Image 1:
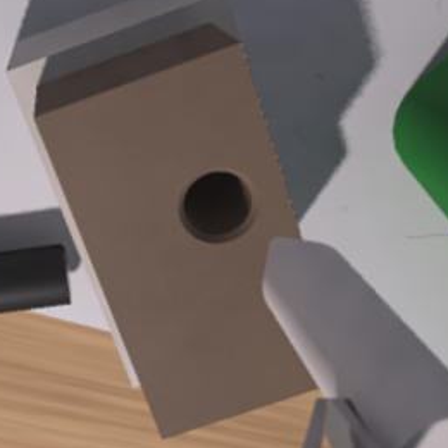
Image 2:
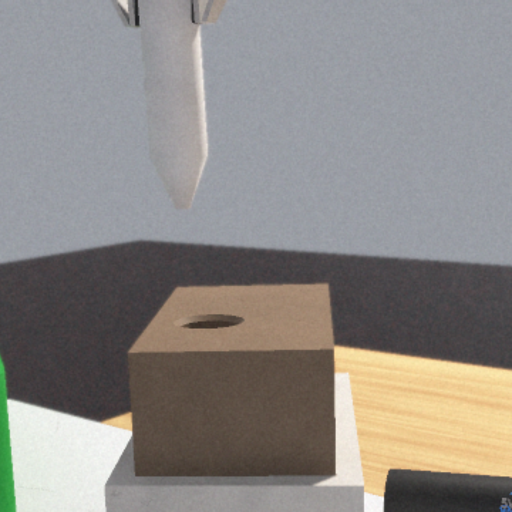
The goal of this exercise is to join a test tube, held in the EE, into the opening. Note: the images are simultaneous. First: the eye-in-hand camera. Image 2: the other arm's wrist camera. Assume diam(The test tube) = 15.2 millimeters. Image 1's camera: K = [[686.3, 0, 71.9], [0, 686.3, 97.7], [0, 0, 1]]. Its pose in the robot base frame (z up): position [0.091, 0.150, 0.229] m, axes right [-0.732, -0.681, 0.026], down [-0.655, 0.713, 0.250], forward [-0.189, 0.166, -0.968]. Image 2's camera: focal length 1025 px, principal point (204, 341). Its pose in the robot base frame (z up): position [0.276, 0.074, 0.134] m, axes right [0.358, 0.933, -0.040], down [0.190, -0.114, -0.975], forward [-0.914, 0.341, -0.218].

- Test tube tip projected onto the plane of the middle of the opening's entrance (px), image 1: (236, 185)

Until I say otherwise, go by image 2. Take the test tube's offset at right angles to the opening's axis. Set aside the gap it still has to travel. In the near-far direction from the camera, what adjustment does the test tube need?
Move it farther from the camera.
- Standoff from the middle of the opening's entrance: 3.1 cm

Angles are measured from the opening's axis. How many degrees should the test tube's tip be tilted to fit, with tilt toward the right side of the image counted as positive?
-2°

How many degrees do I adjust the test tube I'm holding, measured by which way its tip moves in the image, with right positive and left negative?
-2°

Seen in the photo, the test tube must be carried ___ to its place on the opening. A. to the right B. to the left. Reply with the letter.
A

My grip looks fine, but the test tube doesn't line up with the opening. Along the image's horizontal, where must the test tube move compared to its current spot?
To the right of it.
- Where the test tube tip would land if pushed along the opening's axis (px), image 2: (188, 324)
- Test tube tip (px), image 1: (278, 246)
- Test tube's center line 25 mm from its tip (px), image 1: (333, 318)
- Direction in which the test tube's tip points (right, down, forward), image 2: [0.07, 0.97, 0.21]
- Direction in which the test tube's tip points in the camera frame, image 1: [-0.05, -0.24, 0.97]
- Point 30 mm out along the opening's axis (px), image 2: (204, 211)
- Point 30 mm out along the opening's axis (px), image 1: (255, 267)
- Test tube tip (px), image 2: (182, 208)
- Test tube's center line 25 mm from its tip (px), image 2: (175, 112)
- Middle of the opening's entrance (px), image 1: (219, 206)
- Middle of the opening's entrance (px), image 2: (209, 321)

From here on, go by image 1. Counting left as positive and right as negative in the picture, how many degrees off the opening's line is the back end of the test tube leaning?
-2°

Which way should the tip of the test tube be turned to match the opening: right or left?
Right
